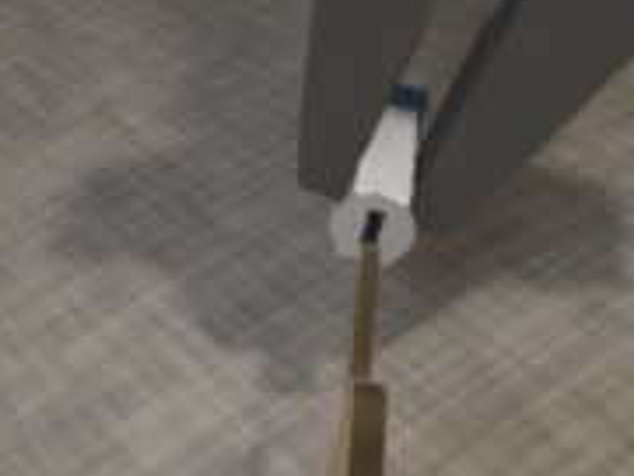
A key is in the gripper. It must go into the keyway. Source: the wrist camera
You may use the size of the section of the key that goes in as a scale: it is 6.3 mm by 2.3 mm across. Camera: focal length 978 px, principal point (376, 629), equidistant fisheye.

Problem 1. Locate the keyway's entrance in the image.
(372, 229)
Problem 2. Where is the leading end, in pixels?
(368, 250)
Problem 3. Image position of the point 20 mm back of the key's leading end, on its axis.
(358, 357)
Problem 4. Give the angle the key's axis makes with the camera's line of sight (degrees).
38.9
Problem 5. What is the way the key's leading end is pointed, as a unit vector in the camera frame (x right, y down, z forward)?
[0.05, -0.87, 0.48]
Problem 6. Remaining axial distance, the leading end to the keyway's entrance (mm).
15 mm
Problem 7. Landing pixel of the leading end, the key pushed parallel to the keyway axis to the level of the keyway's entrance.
(375, 196)
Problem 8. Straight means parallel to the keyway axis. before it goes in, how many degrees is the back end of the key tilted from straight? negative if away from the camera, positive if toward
-6.2°
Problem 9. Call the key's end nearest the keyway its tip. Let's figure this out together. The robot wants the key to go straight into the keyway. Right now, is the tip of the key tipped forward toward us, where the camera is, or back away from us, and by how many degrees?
Forward toward us, 6.2 degrees.
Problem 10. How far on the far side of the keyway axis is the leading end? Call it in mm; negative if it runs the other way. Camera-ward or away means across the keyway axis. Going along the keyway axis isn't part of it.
-6
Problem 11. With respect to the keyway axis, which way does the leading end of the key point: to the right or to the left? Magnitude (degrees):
1.4 deg left
